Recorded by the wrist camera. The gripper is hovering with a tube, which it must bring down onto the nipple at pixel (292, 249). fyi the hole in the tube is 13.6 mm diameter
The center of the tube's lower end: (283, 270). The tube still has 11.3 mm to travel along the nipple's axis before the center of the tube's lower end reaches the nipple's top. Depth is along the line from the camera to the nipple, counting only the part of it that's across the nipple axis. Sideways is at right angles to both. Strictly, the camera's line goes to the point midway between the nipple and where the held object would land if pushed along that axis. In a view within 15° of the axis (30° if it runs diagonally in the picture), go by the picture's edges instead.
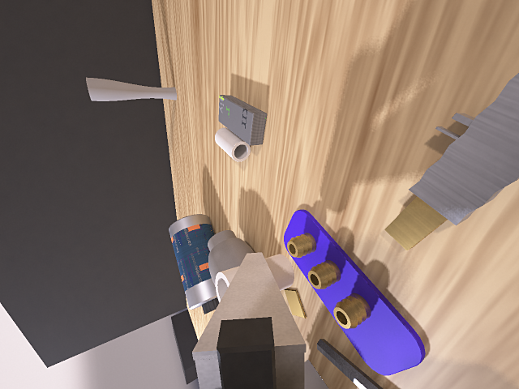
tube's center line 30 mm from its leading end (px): (238, 286)
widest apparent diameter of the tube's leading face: 34 px
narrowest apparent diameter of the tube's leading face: 19 px
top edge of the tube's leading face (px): (277, 254)
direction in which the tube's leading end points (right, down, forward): [0.81, -0.07, 0.58]
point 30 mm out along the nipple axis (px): (250, 265)
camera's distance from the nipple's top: 14.0 cm
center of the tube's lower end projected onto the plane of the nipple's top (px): (297, 263)
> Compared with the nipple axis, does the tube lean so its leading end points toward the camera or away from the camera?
away
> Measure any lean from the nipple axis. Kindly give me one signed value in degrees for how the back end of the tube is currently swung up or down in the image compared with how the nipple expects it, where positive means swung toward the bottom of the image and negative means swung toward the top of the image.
-3°
